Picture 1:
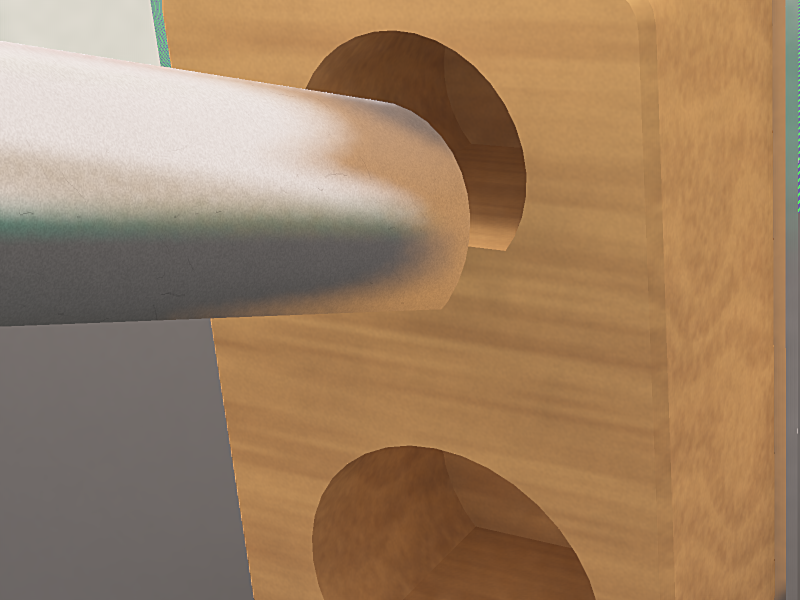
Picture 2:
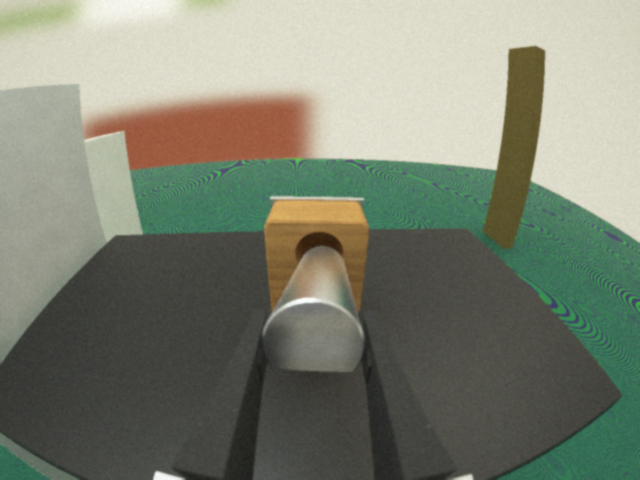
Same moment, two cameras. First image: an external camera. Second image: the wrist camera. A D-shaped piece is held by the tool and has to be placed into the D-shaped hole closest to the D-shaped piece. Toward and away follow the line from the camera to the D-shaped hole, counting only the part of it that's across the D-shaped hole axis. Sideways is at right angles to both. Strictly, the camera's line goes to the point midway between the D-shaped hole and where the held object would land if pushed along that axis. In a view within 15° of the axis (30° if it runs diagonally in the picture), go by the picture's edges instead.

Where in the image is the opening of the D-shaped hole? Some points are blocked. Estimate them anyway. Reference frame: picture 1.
[407, 162]

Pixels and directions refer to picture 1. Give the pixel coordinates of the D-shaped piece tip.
[366, 225]

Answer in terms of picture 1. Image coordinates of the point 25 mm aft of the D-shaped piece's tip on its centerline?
[268, 221]

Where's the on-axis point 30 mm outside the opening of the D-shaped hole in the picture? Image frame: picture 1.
[306, 221]

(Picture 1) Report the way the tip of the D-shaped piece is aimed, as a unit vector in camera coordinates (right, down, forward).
[0.56, -0.02, 0.83]

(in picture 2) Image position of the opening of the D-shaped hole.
[319, 253]

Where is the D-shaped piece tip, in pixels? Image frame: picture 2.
[322, 268]

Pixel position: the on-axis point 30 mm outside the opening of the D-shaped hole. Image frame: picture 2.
[319, 271]

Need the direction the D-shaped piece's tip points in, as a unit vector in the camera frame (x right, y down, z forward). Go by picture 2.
[0.03, -0.11, 0.99]

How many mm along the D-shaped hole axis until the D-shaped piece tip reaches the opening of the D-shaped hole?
18 mm

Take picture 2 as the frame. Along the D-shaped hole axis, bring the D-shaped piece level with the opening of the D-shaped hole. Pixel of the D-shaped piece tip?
[321, 258]

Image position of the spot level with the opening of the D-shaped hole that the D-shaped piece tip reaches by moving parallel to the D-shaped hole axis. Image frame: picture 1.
[422, 190]

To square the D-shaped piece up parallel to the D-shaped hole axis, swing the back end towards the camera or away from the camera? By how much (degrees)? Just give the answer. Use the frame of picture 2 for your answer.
21° away

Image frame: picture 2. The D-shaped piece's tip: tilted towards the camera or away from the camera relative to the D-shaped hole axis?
away

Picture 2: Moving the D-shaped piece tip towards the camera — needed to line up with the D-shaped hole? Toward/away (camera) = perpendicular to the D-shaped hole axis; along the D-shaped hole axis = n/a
yes

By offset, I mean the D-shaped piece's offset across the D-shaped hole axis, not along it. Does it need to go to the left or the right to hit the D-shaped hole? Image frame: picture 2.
left

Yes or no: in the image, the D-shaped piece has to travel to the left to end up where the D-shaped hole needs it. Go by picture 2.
Yes

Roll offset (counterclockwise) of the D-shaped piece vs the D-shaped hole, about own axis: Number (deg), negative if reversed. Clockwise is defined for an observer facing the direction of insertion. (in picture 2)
0

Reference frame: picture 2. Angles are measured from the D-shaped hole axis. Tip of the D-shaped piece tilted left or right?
Right

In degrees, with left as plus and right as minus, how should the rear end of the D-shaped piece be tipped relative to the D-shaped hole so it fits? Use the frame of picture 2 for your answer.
-2°

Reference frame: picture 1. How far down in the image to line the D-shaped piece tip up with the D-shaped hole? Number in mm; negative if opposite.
-5

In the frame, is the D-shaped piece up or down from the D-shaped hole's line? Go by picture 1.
It's down from the line in the frame.
